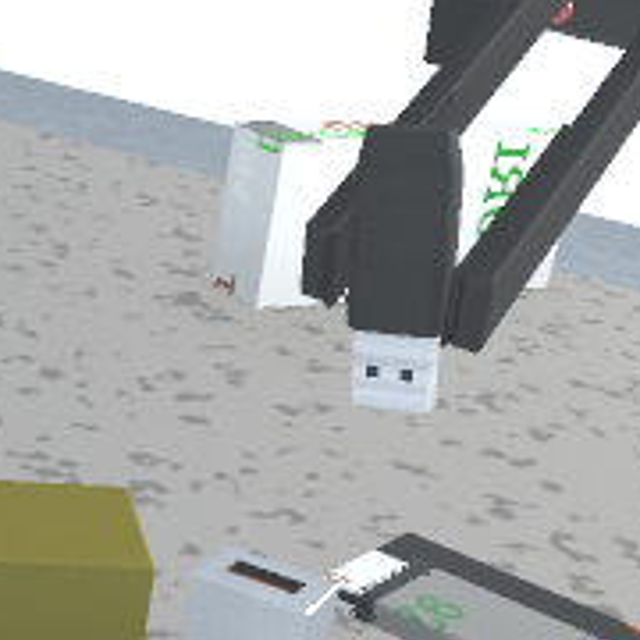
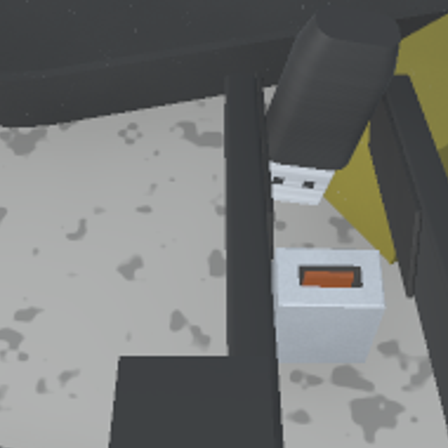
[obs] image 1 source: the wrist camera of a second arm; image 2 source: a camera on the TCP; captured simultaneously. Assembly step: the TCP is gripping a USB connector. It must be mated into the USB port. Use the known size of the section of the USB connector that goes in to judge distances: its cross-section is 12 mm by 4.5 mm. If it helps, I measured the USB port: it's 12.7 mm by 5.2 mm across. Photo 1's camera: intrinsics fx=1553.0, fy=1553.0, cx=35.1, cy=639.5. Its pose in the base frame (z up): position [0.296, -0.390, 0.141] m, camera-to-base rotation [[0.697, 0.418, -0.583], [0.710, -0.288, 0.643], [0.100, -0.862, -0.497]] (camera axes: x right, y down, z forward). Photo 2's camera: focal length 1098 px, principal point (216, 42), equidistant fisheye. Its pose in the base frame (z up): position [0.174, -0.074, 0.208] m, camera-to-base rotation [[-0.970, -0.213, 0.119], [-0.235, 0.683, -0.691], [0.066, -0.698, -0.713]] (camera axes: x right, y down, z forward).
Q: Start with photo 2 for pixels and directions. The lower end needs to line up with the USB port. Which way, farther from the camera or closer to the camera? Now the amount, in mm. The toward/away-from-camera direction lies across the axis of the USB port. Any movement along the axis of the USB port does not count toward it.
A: Farther, 7.1 mm
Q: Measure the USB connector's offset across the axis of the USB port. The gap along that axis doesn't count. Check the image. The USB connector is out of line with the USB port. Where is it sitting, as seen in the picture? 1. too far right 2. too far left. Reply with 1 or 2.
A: 2
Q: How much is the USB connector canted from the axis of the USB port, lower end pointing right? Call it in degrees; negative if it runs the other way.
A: -9
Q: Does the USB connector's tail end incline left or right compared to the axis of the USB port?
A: Right
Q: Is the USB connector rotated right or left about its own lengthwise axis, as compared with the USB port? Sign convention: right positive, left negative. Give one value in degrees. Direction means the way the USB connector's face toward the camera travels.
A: 0
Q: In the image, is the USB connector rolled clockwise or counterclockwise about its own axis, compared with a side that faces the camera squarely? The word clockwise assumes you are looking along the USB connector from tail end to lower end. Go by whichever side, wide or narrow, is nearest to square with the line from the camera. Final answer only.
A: Counterclockwise
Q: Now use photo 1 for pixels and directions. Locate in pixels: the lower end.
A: (392, 406)
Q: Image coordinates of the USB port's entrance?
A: (265, 577)
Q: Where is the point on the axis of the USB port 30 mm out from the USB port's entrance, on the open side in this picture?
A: (299, 407)
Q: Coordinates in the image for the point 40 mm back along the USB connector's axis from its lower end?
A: (411, 134)
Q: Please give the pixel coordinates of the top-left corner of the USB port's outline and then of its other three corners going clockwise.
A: (224, 570), (238, 559), (306, 583), (294, 595)
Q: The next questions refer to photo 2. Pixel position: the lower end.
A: (283, 191)
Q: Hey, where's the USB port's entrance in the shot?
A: (330, 276)
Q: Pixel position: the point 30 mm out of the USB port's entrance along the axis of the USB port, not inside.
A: (355, 185)
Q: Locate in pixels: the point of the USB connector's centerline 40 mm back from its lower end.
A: (356, 30)
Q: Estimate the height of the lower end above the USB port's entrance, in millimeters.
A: 33.0 mm
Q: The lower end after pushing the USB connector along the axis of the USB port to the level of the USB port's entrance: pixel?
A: (264, 292)
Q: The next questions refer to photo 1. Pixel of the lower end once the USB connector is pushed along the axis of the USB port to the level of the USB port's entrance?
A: (349, 594)
